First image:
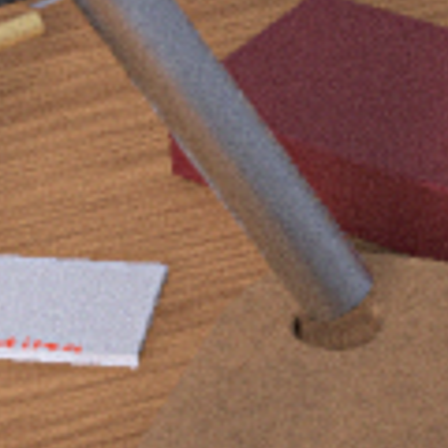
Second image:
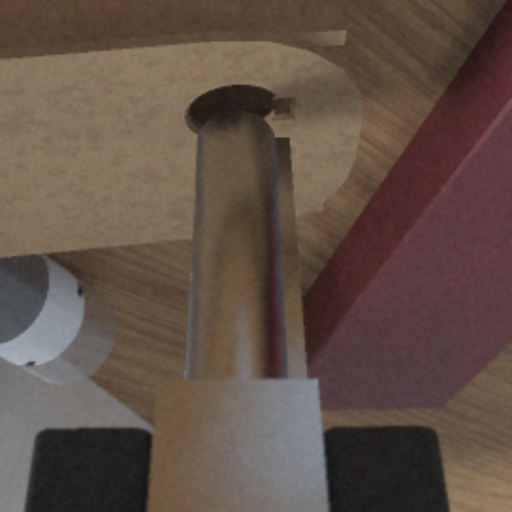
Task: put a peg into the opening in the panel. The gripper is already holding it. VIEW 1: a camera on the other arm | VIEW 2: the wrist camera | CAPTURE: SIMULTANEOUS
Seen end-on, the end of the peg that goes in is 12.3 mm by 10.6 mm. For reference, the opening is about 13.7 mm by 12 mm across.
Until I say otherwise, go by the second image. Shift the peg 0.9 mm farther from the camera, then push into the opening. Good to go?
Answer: Not yet. That move goes the wrong way. Swing the peg's tail end 3.6° right and 30.4° farther from the camera, pivoting on its tip. Move the peg 0.9 mm closer to the camera. Then guide it straight in.
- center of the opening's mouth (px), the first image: (336, 321)
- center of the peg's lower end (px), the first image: (341, 298)
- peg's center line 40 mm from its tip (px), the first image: (178, 75)
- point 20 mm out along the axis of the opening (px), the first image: (332, 200)
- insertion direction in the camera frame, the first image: [0.08, 0.83, 0.55]
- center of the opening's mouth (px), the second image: (233, 113)
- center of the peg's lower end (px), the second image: (236, 144)
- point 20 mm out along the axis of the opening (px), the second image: (252, 245)
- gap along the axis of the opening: 4.3 mm
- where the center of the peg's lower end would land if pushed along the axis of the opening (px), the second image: (232, 117)
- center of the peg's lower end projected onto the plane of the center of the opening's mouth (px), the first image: (342, 323)

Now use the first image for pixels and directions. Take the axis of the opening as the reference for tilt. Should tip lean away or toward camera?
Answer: away

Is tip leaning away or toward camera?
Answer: toward
